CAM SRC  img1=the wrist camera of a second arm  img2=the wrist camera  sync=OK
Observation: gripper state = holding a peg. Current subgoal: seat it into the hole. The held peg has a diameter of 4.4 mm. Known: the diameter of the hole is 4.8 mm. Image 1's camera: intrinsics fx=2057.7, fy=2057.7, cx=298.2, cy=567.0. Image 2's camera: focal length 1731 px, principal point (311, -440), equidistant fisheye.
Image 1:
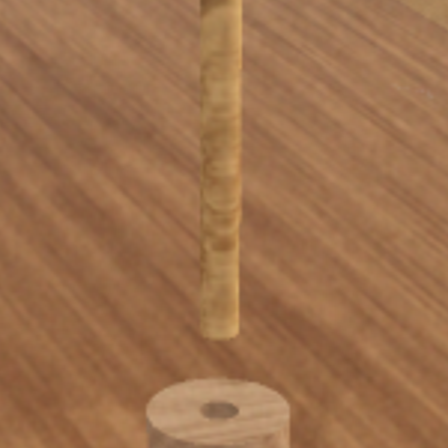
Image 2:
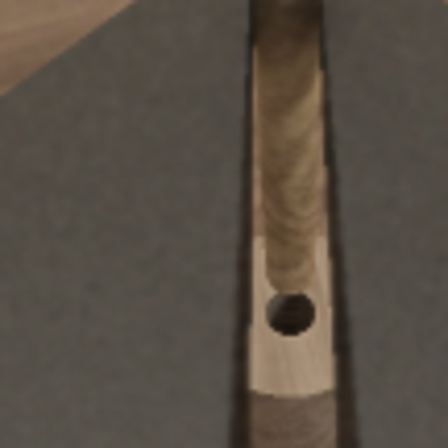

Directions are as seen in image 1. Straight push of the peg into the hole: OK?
Yes. It's lined up and straight, so guide it straight in.

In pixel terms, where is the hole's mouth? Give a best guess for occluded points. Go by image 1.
(218, 410)

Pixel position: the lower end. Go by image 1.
(219, 333)

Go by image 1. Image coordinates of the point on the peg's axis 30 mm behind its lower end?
(220, 82)

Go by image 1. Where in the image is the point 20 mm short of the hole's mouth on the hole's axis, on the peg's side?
(219, 254)

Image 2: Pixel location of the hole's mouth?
(290, 312)

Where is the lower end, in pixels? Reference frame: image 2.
(290, 273)

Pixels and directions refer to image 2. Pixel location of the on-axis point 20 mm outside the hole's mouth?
(288, 231)

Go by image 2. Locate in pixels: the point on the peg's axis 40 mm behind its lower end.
(286, 62)

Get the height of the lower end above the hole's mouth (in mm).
10.1 mm

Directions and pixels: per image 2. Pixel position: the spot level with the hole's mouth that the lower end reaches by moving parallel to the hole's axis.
(291, 312)

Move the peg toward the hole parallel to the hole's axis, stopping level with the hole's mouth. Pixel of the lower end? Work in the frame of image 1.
(219, 410)
